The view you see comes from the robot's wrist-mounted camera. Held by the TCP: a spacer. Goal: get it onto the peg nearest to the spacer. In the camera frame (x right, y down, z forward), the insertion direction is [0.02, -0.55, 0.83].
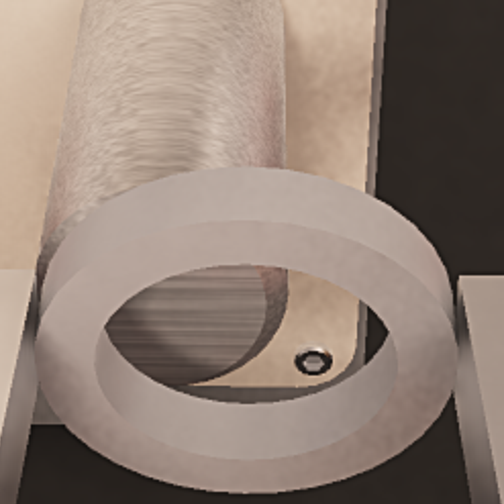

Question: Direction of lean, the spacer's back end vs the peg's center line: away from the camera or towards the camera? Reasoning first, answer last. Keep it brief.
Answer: If it were straight, the spacer would be seen about 40° from end-on
It's seen about 49° from end-on
Its back end leans 49 - 40 = 9° away from the camera, so its leading end points towards the camera
Answer: Away
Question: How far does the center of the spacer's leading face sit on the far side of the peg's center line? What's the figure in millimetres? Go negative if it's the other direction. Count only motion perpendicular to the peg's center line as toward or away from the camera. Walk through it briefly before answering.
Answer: Leading end at x=246, y=311, peg at x=160, y=305
Gap along the axis ≈ 11.5 mm
Pushed straight on, it lands at x=248, y=226
Its miss has a component of 82.7 px towards the camera
Scale that way ≈ 8.97 px/mm
Offset = 82.7 / 8.97 = 9.2 mm
Answer: -9.2
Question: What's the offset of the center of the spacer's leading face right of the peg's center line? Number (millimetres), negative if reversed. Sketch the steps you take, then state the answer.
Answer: Leading end at x=246, y=311, peg at x=160, y=305
Gap along the axis ≈ 11.5 mm
Pushed straight on, it lands at x=248, y=226
Its miss has a component of 84.0 px right
Scale that way ≈ 11.36 px/mm
Offset = 84.0 / 11.36 = 7.4 mm
Answer: 7.4
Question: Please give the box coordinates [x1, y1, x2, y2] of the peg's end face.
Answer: [54, 220, 265, 384]
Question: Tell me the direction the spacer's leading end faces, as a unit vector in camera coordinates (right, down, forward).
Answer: [0.02, -0.68, 0.74]
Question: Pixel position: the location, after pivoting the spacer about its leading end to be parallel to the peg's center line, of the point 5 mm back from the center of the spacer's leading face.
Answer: x=246, y=352
